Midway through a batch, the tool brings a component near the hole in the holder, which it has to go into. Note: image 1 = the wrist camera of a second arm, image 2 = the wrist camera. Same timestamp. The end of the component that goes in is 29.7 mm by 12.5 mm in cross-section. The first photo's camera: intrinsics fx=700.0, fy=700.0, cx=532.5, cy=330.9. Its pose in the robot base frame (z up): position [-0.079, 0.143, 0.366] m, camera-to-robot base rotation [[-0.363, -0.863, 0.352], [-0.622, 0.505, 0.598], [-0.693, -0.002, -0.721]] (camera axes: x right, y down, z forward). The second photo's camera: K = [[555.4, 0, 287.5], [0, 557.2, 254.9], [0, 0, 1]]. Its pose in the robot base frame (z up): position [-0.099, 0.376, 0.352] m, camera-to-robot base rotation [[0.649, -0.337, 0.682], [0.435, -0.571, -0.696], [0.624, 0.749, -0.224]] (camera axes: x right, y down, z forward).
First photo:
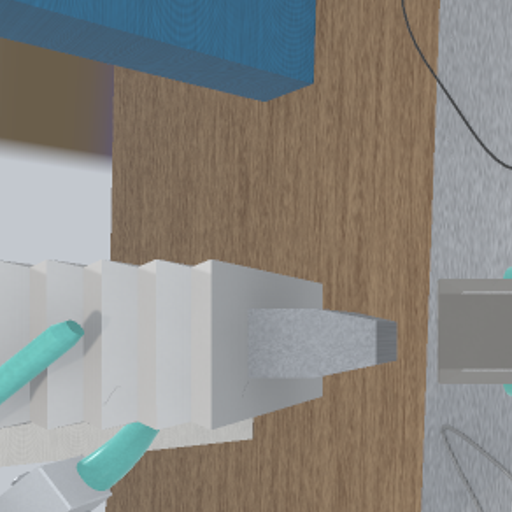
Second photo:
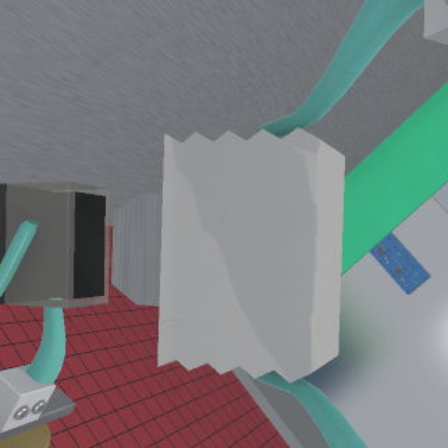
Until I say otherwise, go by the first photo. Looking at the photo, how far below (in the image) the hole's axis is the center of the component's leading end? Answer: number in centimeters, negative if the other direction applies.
0.21
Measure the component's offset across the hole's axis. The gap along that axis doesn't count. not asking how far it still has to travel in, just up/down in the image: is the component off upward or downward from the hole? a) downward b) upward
a
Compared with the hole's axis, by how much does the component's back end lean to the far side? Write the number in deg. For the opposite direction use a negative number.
-1
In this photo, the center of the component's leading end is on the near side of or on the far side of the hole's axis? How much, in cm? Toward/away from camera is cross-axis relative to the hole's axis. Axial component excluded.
Near side, 0.06 cm
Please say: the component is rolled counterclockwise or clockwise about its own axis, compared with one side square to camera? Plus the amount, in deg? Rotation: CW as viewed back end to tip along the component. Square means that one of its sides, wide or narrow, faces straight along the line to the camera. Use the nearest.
Clockwise, 1°
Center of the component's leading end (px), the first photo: [387, 341]
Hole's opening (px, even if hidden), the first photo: [451, 331]
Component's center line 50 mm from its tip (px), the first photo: [138, 341]
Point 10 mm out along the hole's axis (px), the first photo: [401, 331]
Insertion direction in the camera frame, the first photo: [1.00, 0.00, -0.02]
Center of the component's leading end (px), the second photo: [121, 248]
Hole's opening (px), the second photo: [90, 245]
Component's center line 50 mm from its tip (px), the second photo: [286, 254]
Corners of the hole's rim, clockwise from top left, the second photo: [75, 191], [105, 196], [104, 295], [73, 299]
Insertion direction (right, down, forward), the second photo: [-0.94, -0.02, 0.34]
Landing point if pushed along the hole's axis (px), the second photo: [85, 247]
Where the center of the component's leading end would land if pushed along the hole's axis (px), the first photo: [450, 341]
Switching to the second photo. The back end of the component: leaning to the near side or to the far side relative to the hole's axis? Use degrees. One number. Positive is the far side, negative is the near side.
0
